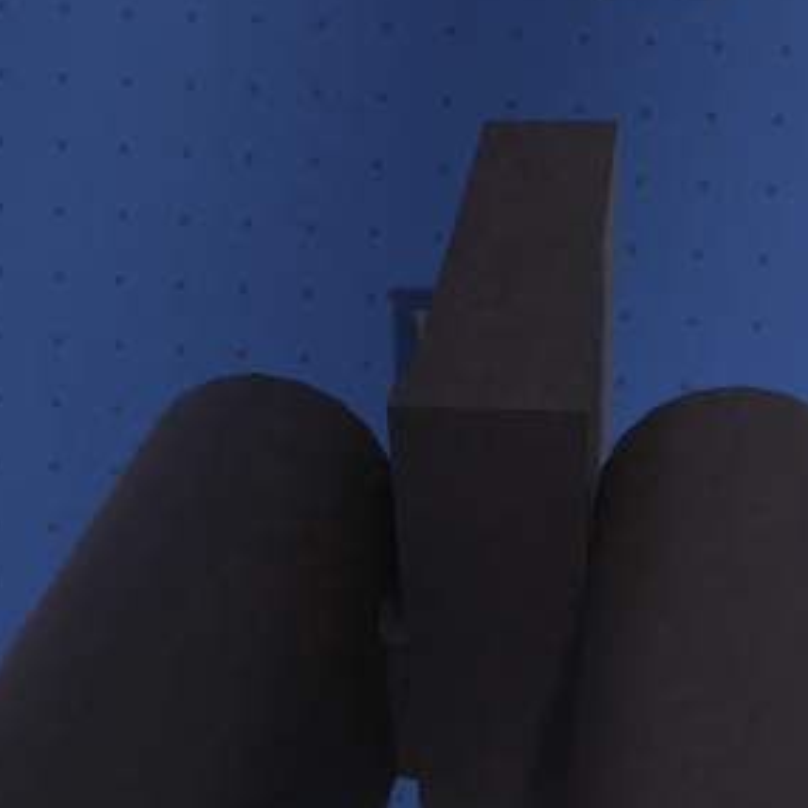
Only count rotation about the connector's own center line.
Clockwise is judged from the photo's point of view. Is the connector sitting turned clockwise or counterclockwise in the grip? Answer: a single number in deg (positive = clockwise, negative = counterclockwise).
0

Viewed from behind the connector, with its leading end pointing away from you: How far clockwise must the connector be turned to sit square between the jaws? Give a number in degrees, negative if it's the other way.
0
